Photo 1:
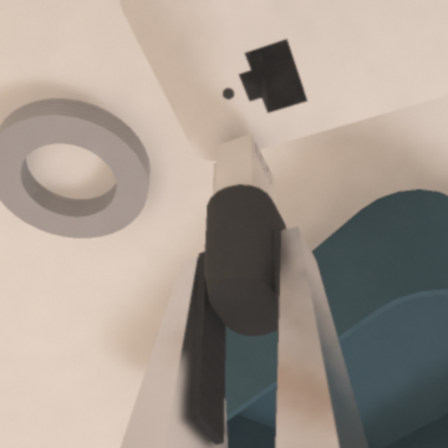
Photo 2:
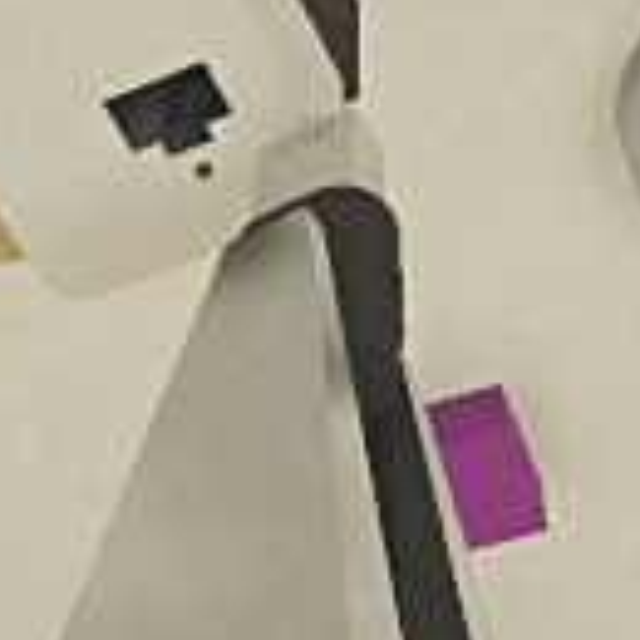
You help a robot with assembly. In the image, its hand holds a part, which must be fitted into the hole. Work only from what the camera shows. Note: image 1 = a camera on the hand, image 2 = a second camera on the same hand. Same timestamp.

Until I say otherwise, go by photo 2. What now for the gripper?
Twist the part 4° clockwise, as seen from its rear end. Shift the part 16.6 mm left and 1.4 mm to the near side. Then push it straight in.

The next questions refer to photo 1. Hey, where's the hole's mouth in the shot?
(276, 77)

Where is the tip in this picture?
(246, 162)

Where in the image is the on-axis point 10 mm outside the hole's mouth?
(279, 113)

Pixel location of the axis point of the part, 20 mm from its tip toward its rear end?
(247, 240)

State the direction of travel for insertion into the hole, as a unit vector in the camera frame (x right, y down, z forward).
[0.01, -0.76, 0.65]

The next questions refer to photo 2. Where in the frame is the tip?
(320, 148)

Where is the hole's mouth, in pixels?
(167, 107)

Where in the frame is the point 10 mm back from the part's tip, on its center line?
(318, 208)

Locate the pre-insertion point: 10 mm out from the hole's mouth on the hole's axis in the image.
(155, 164)

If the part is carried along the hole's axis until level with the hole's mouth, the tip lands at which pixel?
(320, 135)

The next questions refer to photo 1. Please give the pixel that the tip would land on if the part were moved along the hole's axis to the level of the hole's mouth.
(246, 154)
